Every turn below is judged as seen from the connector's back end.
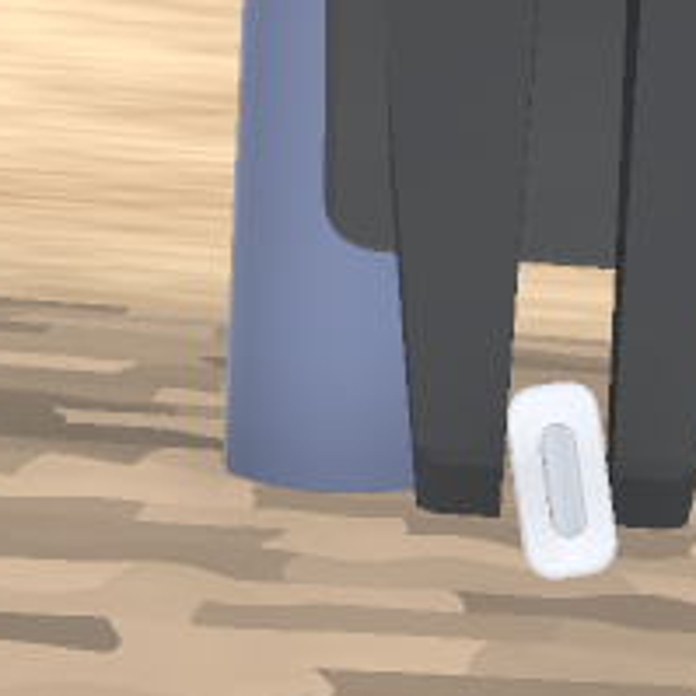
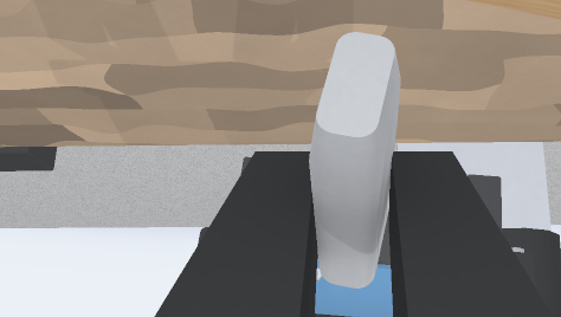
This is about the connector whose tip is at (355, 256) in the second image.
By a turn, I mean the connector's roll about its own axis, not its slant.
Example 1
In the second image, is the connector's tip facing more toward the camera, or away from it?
Away
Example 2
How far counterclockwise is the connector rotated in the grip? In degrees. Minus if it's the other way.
-12
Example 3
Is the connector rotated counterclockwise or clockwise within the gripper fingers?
Clockwise
